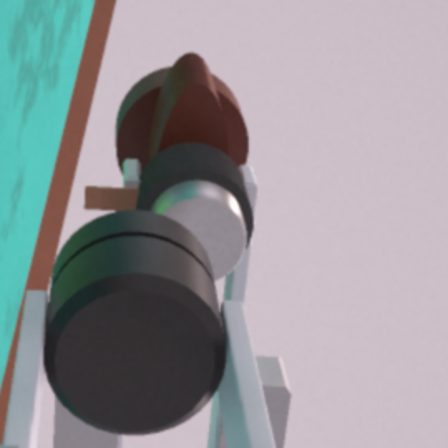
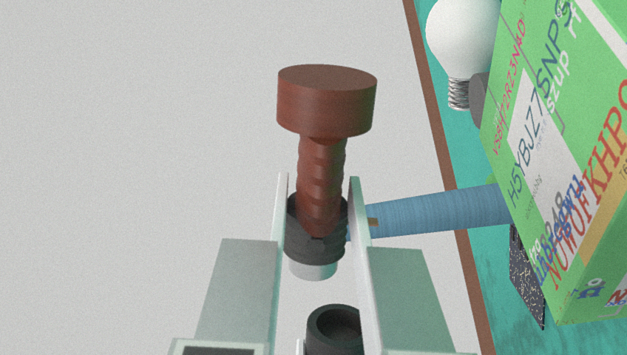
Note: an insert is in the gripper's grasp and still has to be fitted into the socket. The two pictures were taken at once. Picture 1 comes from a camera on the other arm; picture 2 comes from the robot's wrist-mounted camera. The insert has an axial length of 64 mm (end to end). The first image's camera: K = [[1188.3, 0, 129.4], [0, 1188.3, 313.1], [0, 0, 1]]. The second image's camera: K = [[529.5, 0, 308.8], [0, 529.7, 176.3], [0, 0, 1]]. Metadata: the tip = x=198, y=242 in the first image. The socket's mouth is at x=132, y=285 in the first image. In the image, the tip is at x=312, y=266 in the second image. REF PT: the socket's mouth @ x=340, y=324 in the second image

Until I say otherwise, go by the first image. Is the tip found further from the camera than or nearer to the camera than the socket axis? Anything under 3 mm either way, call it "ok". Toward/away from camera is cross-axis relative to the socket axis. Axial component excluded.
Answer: further
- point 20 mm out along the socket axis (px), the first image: x=130, y=233
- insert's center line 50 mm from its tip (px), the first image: x=182, y=148
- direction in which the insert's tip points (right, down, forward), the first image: [0.01, 0.44, -0.90]
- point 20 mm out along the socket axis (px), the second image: x=345, y=278
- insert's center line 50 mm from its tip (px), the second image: x=323, y=123
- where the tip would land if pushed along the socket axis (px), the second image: x=307, y=329
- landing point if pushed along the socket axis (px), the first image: x=209, y=311
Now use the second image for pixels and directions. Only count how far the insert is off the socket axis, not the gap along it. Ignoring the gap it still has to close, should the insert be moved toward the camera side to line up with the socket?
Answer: No
